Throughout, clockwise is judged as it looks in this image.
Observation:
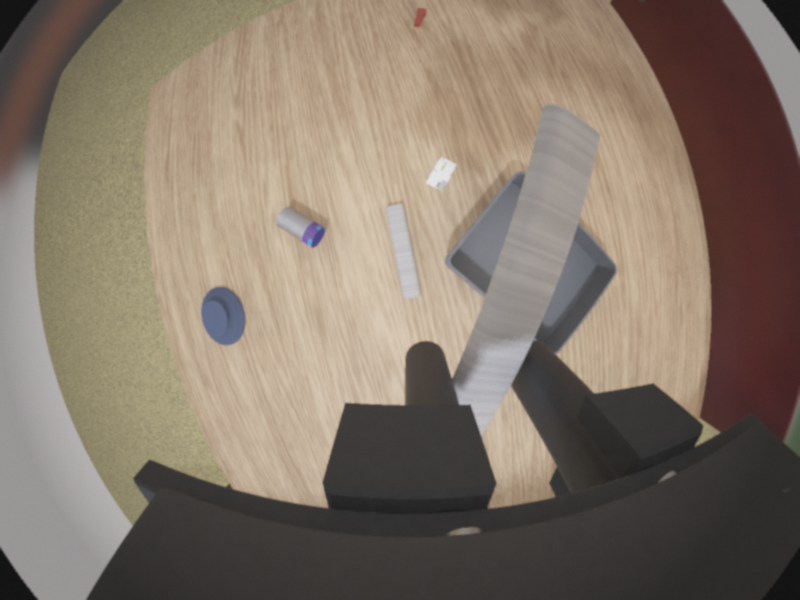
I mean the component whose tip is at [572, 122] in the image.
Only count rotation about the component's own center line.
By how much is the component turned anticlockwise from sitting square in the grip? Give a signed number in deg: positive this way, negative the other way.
-10.5
